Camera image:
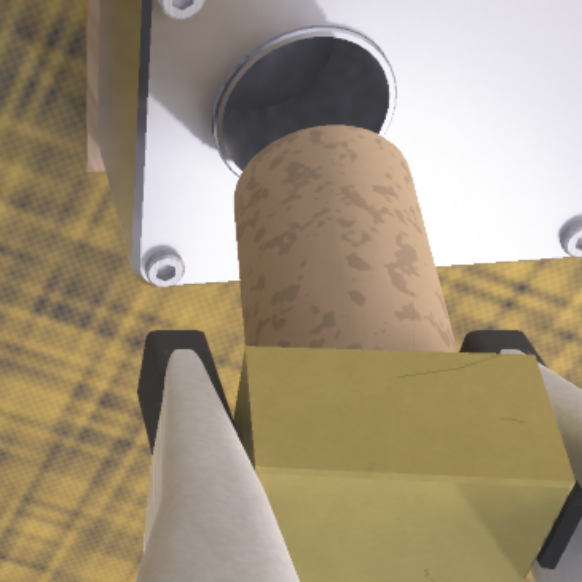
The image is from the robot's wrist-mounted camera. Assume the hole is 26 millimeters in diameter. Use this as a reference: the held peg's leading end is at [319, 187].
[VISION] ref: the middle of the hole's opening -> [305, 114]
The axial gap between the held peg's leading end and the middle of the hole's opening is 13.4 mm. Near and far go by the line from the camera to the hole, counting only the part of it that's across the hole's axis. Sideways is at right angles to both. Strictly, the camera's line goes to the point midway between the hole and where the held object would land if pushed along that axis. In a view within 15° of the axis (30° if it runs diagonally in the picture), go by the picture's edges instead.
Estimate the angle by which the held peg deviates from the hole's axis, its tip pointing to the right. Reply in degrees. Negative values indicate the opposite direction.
+11
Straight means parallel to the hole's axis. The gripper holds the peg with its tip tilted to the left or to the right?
The tip is tilted to the right.
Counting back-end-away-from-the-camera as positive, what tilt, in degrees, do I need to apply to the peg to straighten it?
-2 degrees
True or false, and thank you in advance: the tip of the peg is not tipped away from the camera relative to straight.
True
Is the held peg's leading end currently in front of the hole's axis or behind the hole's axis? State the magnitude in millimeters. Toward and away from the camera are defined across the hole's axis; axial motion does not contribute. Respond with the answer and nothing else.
4.3 mm behind
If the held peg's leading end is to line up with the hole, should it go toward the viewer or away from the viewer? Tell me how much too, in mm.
4.3 mm toward
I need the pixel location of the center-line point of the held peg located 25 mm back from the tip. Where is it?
[338, 300]
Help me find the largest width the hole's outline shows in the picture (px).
177
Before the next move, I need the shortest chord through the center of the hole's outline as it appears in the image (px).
138
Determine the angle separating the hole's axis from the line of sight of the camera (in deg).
32
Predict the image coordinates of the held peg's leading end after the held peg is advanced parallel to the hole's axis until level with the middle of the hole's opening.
[296, 145]
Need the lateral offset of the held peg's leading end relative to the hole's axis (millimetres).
5.4
